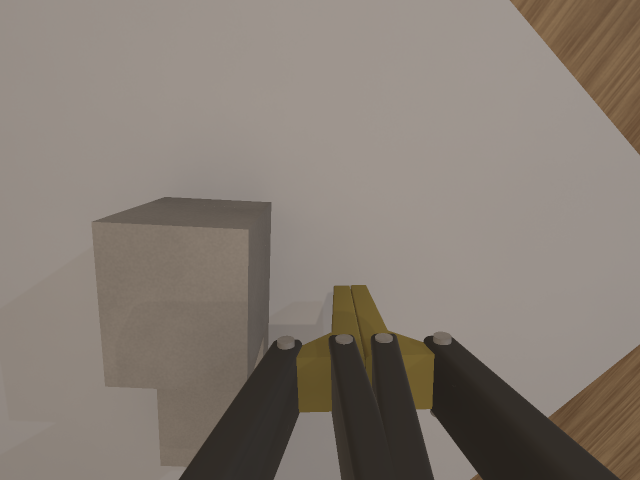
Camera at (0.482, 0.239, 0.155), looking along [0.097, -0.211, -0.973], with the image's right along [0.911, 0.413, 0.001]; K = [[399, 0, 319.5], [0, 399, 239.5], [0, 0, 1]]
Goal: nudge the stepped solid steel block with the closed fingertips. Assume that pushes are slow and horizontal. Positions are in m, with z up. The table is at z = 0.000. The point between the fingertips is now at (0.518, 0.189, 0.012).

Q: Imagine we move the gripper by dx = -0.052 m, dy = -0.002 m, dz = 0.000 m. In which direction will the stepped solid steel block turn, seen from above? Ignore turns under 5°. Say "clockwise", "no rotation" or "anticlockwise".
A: anticlockwise

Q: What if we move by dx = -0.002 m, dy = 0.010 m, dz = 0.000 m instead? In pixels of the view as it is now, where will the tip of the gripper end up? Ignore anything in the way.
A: (356, 278)

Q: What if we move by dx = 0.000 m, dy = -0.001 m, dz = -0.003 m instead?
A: (348, 304)

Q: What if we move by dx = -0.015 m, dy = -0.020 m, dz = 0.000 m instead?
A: (292, 332)

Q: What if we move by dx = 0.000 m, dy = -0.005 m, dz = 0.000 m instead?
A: (344, 316)

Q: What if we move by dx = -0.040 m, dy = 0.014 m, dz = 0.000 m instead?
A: (267, 229)
